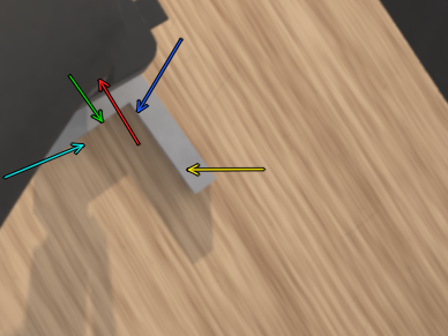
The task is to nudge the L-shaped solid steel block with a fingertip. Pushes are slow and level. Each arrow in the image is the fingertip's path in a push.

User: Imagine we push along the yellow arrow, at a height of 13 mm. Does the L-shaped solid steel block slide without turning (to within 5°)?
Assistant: No

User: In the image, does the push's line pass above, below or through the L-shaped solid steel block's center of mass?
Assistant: Below it

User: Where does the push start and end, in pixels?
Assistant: From (263, 169) to (188, 169)
